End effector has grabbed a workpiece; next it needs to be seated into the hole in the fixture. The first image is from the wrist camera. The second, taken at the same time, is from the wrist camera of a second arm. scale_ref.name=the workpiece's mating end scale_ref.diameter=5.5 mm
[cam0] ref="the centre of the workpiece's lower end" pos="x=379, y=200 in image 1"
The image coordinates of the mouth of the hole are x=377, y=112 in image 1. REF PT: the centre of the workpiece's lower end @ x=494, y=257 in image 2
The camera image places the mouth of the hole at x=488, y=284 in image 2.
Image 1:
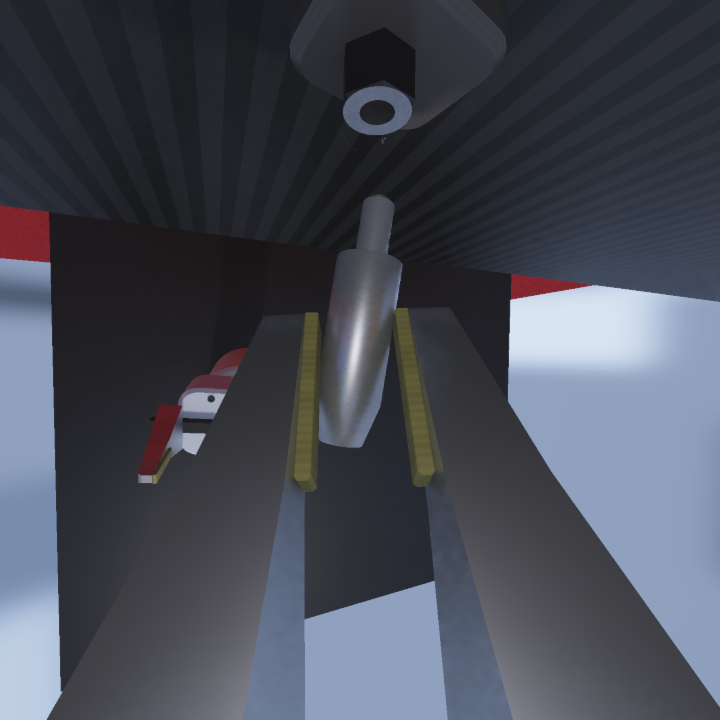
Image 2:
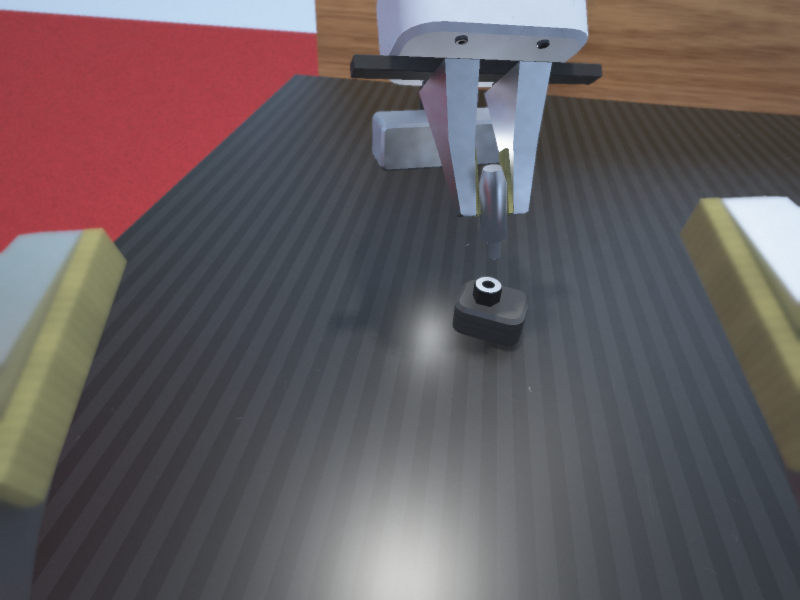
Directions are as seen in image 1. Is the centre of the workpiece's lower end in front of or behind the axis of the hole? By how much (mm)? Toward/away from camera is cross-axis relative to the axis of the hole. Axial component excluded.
in front, 0.1 mm
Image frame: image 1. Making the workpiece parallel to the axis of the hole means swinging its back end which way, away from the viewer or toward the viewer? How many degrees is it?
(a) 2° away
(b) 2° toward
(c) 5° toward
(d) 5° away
d
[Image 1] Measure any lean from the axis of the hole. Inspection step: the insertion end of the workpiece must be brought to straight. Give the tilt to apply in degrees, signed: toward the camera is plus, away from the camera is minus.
5°
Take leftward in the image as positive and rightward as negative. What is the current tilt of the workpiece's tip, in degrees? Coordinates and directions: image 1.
-8°
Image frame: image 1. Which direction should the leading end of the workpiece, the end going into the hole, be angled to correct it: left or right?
left
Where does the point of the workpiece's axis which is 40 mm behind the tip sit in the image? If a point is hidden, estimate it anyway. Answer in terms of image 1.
x=342, y=430
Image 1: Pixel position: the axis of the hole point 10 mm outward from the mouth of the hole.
x=376, y=172
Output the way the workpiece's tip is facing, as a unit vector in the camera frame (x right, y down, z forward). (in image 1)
[0.16, -0.99, 0.04]
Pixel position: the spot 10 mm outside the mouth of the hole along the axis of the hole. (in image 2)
x=491, y=266
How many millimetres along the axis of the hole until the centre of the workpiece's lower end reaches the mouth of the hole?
14.8 mm
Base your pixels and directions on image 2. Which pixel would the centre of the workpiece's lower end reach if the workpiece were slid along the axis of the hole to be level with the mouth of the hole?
x=489, y=284
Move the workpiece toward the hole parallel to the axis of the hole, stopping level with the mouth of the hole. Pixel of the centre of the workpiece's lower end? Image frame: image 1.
x=380, y=112
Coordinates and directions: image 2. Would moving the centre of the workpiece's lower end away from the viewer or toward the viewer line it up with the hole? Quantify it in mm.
toward, 0.4 mm
